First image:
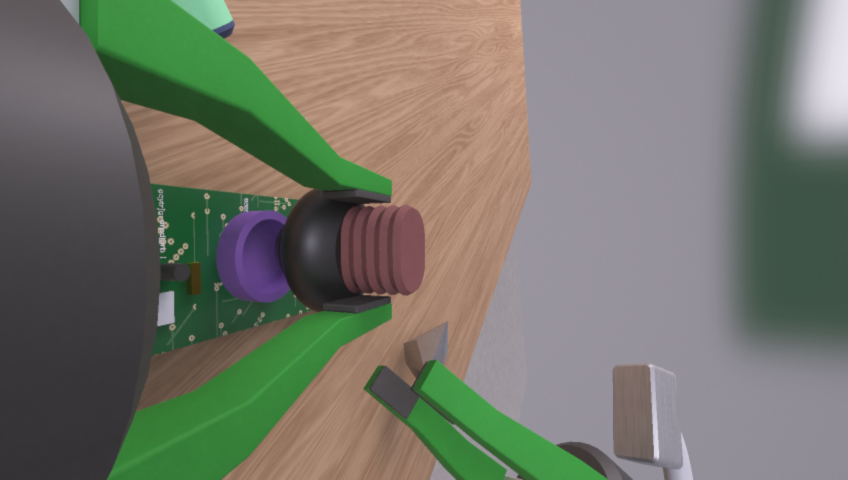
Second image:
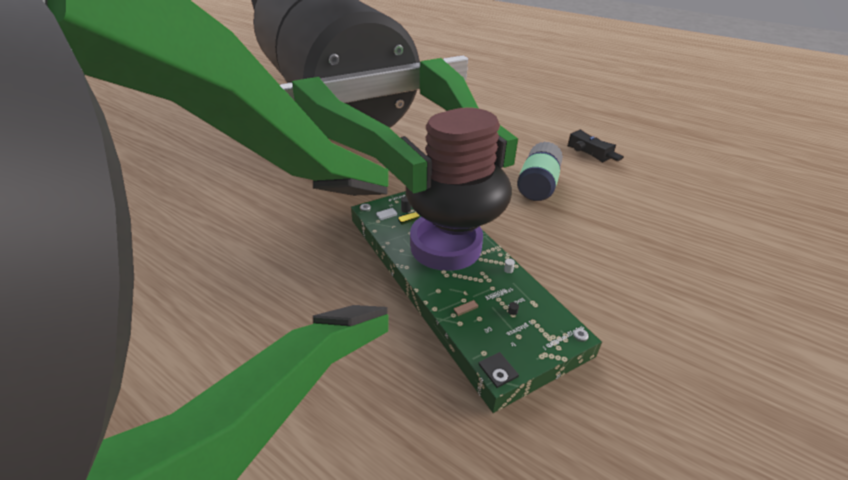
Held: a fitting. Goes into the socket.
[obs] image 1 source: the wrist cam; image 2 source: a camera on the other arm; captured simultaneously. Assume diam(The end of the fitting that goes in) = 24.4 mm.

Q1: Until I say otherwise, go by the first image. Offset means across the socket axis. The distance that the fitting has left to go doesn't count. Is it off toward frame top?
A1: Yes

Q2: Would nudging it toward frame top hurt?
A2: Yes

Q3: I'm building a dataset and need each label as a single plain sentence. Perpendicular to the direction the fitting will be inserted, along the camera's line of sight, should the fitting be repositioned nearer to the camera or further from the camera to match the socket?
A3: It should be repositioned nearer to the camera.

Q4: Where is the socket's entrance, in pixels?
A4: (271,256)

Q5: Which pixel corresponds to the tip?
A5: (293,249)

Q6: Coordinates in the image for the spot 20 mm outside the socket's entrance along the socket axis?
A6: (319,257)

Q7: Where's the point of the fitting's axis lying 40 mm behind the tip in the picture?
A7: (399,250)

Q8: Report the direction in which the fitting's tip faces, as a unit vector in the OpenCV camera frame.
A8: [-0.93, 0.00, 0.37]

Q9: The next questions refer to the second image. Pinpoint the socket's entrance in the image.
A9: (446,232)

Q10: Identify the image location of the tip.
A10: (455,221)

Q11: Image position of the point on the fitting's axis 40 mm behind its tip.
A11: (462,132)

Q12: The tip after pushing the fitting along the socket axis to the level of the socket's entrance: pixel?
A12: (455,234)

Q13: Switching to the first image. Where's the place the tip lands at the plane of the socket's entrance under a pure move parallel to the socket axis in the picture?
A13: (277,248)

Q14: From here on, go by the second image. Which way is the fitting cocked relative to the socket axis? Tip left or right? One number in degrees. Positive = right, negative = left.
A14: 0
